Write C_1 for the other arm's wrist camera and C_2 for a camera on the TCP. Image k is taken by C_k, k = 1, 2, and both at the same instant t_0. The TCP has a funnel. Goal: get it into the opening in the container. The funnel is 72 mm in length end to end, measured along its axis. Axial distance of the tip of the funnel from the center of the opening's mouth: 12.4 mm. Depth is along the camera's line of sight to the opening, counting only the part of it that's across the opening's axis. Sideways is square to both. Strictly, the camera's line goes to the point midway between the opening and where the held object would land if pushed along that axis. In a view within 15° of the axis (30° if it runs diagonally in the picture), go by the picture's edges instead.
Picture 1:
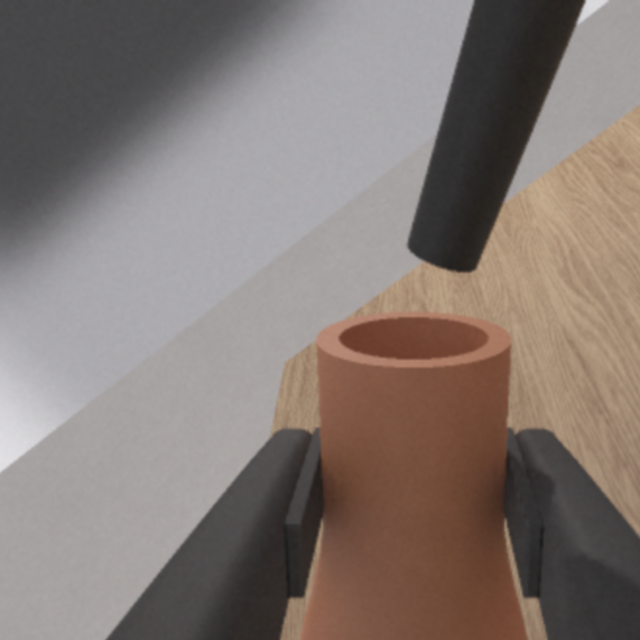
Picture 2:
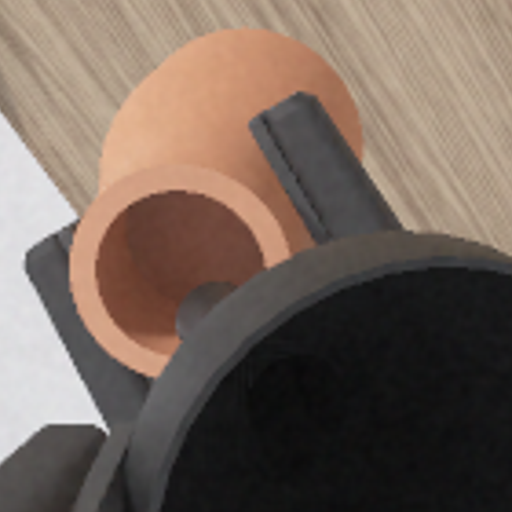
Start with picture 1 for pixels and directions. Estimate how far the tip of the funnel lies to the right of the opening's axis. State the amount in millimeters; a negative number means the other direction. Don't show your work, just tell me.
3.8
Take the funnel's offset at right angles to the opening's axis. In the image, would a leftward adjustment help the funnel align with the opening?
Yes
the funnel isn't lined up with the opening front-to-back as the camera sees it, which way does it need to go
back, away from the camera
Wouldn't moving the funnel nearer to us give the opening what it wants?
No
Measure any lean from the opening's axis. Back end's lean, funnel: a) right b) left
a
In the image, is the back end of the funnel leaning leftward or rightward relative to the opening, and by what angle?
Rightward, 17°
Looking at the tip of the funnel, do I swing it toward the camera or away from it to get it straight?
Toward
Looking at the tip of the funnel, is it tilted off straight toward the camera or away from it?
Away
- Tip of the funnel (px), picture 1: [442, 255]
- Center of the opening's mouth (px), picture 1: [413, 336]
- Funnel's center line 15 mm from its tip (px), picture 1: [480, 141]
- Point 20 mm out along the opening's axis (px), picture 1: [413, 189]
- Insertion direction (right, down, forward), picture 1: [0.00, 0.91, 0.41]
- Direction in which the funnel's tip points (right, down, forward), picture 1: [-0.30, 0.79, 0.53]
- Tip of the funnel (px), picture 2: [216, 321]
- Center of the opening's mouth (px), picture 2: [181, 275]
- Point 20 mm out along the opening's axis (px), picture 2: [158, 318]
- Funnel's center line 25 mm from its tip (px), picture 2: [273, 379]
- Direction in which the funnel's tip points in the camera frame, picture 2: [-0.34, -0.32, 0.88]
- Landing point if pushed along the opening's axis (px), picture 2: [227, 295]
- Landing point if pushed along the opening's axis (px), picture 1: [440, 346]
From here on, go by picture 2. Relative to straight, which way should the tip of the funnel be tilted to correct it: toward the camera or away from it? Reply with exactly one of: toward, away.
toward
